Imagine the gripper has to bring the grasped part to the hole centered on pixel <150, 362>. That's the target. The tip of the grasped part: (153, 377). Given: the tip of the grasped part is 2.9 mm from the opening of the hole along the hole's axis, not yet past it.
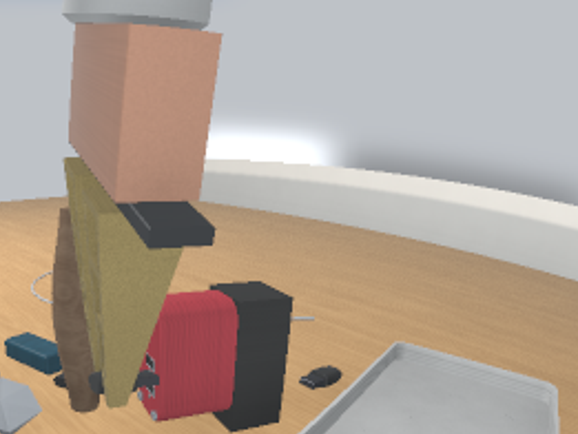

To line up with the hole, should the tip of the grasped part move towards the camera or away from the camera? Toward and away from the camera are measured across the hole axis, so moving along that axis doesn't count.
Away
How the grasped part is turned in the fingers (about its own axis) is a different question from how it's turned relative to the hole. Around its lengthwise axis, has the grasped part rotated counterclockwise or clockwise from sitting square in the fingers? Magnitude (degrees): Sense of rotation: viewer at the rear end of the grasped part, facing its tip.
Unclear from this view: somewhere between 10° counterclockwise and 52° counterclockwise. A closer look or another angle would help.
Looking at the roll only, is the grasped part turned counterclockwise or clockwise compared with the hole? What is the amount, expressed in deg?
Can't tell exactly from this view: probably between 23° clockwise and 19° counterclockwise. A closer look or another angle would help.
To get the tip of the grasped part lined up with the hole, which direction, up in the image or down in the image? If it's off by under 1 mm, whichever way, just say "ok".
Up
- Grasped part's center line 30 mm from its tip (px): (95, 383)
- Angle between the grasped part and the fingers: 83°
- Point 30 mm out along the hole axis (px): (92, 370)
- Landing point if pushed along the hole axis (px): (159, 376)
